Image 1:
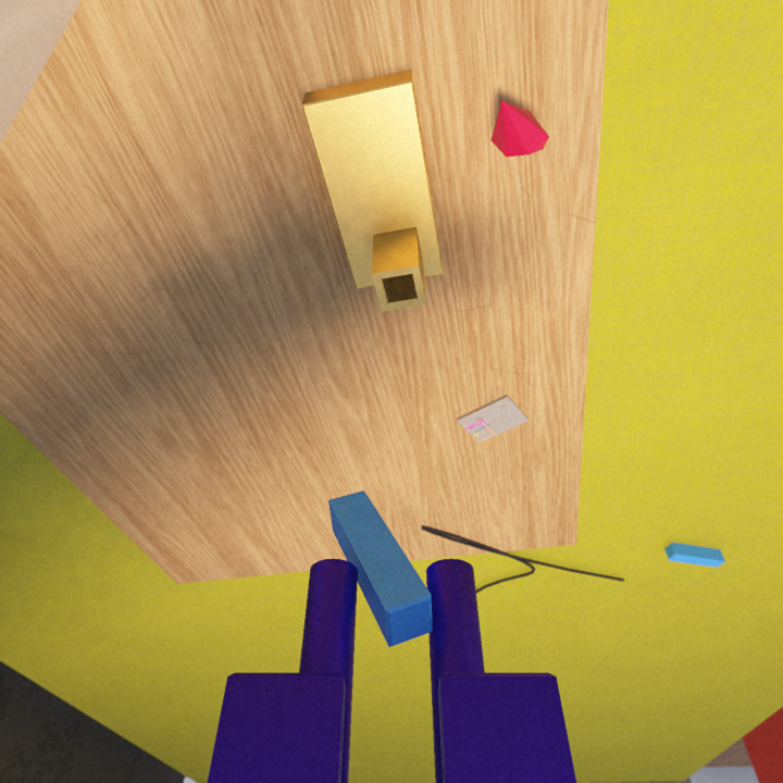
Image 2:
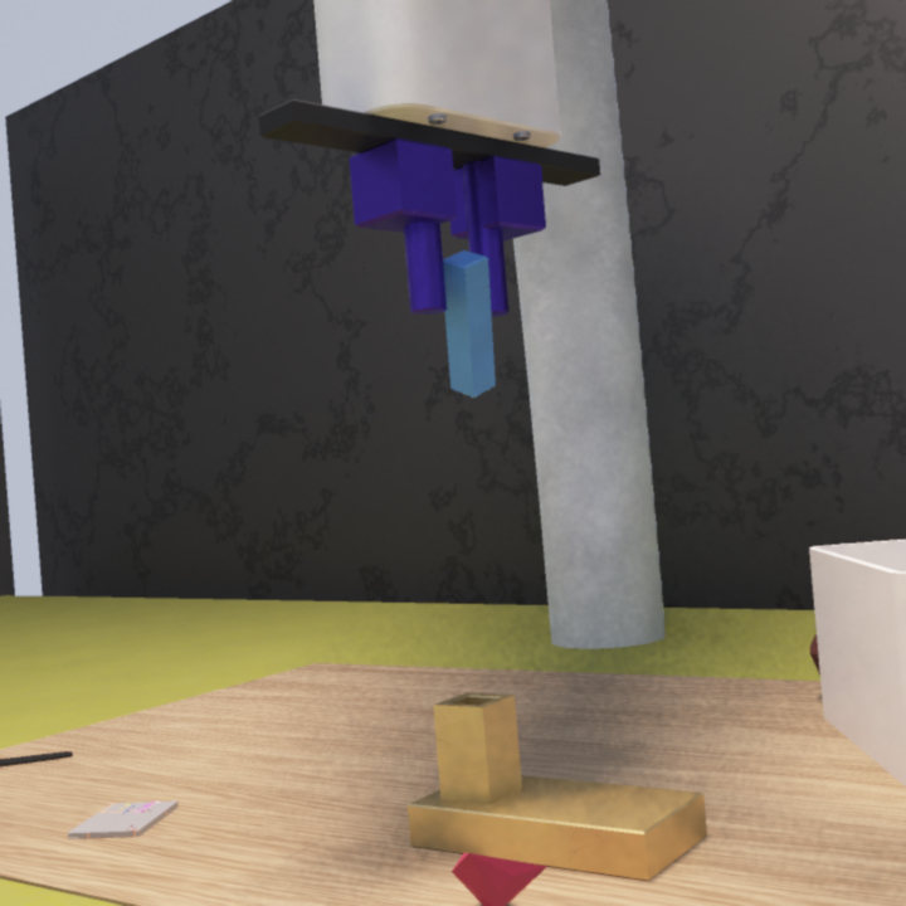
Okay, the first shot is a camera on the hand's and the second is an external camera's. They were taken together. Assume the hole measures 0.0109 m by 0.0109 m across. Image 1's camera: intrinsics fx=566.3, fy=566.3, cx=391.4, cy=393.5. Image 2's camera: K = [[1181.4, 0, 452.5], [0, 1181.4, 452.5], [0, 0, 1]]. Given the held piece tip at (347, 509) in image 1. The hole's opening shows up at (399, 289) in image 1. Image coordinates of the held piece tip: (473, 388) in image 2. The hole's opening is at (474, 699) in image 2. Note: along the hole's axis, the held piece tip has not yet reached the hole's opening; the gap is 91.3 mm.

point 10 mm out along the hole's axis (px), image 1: (399, 306)
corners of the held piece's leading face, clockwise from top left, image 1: (330, 500), (361, 491), (364, 518), (334, 527)
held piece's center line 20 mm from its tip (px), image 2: (469, 328)
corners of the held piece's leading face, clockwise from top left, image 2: (454, 390), (472, 379), (492, 387), (474, 397)
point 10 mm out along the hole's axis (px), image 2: (471, 665)
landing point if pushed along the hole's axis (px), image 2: (498, 689)
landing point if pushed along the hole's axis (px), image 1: (361, 298)
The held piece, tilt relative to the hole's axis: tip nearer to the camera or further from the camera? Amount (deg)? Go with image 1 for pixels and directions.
24.5° further
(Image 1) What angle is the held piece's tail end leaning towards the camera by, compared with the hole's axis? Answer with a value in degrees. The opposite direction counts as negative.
24.5
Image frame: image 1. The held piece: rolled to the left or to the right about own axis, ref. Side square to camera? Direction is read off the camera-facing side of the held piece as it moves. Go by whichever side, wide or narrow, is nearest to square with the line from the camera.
right
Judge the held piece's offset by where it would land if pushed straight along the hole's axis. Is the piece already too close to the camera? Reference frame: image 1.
No
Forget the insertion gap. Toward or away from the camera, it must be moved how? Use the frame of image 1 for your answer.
Toward the camera
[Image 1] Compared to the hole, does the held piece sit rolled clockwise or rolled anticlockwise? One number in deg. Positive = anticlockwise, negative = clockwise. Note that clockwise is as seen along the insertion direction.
-11.4
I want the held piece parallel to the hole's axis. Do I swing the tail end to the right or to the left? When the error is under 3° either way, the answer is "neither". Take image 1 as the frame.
left
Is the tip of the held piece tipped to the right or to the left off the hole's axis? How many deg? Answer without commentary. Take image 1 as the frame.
20.3° left
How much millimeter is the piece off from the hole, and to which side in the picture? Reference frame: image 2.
7 mm to the right
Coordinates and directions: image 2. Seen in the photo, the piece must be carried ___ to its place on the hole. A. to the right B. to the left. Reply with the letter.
B
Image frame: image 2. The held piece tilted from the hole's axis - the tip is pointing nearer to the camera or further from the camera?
further
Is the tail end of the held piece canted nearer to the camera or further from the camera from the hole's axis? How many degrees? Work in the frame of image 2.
31.4° nearer
